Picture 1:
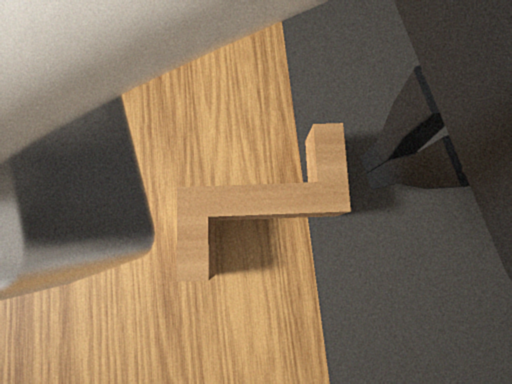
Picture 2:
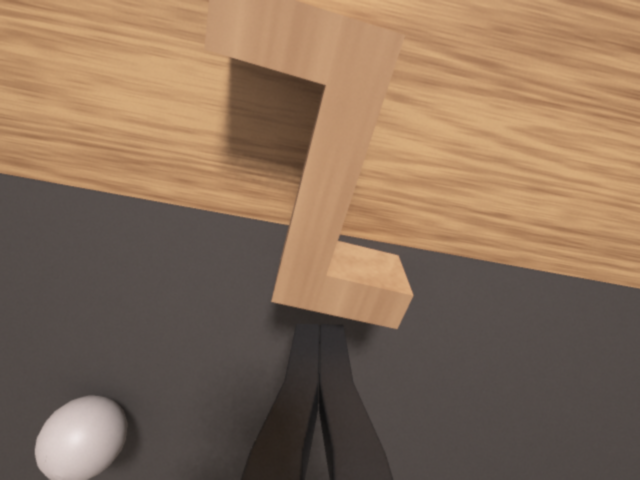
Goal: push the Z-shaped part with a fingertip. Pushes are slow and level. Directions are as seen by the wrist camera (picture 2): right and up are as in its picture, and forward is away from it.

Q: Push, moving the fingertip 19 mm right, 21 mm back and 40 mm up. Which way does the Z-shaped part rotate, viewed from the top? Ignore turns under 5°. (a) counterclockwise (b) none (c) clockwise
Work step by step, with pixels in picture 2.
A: The push goes from [319, 339] to [371, 245].
In picture 2, it goes mostly up.
The center of mass is at [325, 178]. Projected to the push's height, it's at [325, 183].
The push's line passes right of the center of mass.
Pushing up, right of the center of mass, turns it counterclockwise.
Answer: a

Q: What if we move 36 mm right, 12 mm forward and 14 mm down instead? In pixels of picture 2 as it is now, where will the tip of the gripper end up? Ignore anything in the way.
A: [398, 362]
